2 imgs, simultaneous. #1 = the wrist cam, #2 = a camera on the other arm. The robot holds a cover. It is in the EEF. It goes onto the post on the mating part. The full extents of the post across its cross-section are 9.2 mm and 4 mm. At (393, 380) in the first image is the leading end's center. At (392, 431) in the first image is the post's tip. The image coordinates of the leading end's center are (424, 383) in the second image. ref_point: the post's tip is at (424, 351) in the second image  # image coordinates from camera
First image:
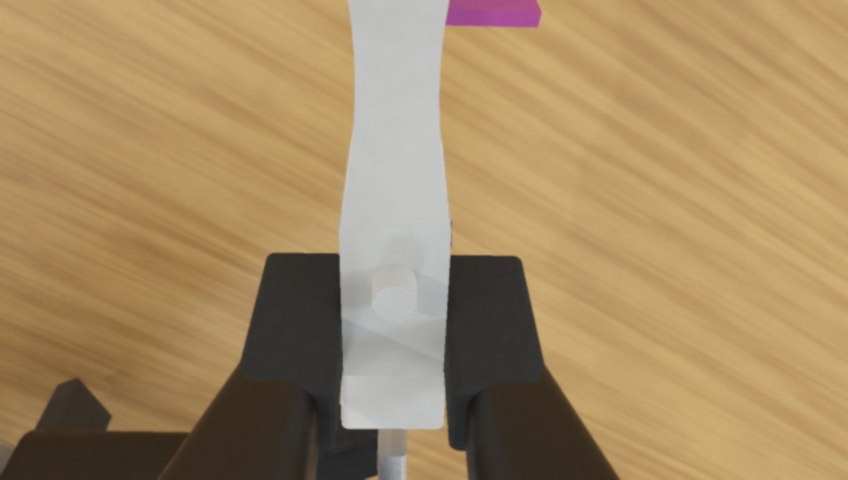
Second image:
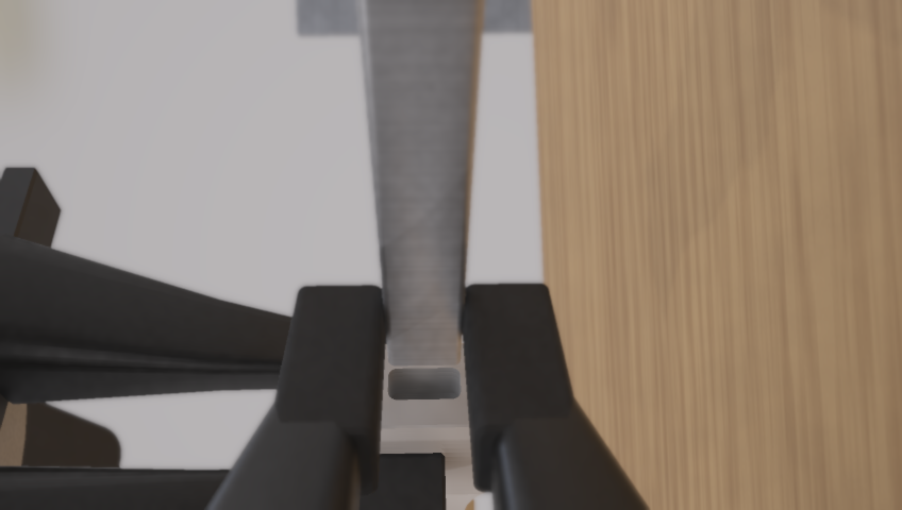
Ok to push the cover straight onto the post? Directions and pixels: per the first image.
Yes. It's lined up and straight, so push it straight on.
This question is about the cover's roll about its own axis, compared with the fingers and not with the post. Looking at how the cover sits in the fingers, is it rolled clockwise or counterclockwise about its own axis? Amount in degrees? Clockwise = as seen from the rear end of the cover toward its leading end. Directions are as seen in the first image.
0°
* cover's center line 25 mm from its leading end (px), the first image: (395, 221)
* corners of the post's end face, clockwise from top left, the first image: (379, 407), (406, 407), (406, 456), (377, 456)
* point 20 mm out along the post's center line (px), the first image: (393, 319)
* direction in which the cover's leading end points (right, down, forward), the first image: [-0.03, 0.84, 0.54]
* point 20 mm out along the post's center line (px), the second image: (425, 414)
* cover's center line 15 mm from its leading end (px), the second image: (424, 425)
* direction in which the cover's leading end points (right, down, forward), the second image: [0.02, -0.55, -0.83]
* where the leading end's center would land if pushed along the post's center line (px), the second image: (424, 351)
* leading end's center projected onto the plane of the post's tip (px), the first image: (392, 431)
